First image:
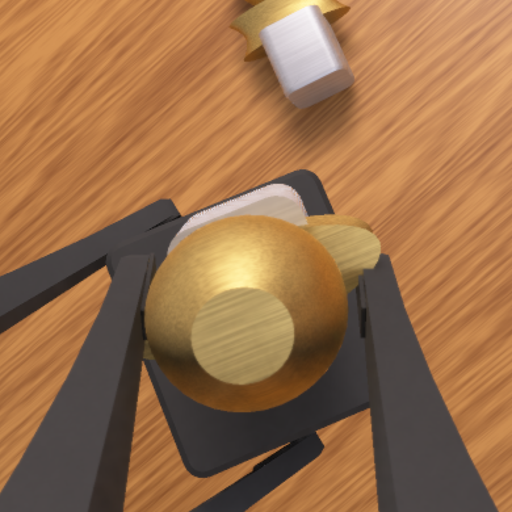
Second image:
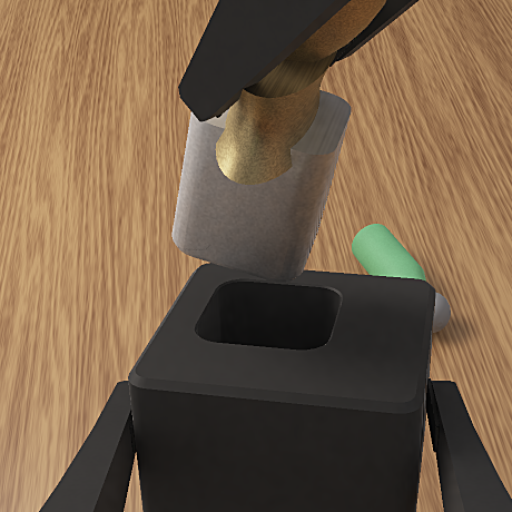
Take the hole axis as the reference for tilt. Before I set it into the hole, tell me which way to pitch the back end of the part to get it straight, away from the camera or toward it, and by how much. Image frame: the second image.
Away from the camera by 10°
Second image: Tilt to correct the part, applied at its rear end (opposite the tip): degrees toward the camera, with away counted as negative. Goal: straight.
-10°
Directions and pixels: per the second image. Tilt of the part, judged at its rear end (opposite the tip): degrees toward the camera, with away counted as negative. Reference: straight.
10°
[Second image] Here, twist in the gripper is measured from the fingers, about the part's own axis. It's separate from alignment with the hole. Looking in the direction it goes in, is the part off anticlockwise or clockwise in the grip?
anticlockwise
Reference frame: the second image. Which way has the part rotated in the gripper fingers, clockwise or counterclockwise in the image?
Counterclockwise
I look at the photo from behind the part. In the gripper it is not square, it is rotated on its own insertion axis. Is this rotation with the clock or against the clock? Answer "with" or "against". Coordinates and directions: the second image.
against
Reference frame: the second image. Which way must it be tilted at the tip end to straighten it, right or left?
right
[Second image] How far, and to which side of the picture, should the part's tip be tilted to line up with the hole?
12° to the right
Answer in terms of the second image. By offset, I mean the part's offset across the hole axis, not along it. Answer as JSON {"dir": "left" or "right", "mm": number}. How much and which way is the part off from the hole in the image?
{"dir": "left", "mm": 4.2}
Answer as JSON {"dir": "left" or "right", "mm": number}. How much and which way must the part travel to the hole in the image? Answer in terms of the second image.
{"dir": "right", "mm": 4.2}
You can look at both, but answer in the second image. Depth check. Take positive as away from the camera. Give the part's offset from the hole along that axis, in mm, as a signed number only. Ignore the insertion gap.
+2.1
